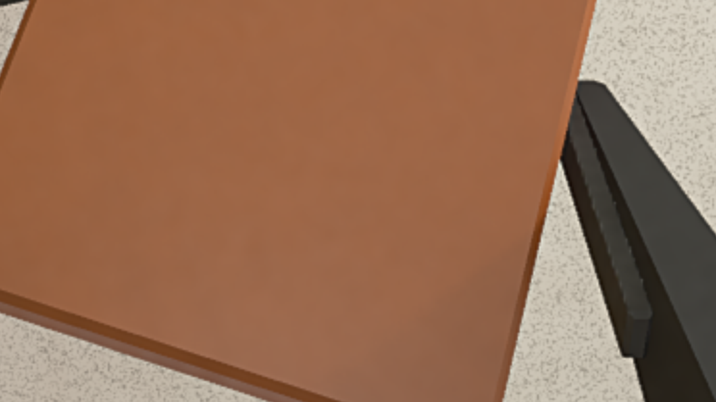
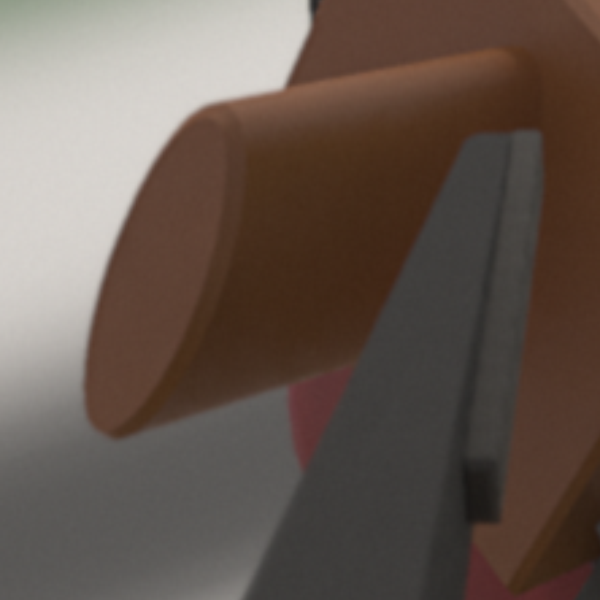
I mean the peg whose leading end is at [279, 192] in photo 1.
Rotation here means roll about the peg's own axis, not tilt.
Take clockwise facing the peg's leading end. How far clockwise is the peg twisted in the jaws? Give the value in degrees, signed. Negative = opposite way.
-17.4

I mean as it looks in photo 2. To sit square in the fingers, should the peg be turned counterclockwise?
no

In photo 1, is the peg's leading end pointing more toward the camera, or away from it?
away

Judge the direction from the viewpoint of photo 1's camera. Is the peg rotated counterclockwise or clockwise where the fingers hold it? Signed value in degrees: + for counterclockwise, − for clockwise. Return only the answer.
-17.4
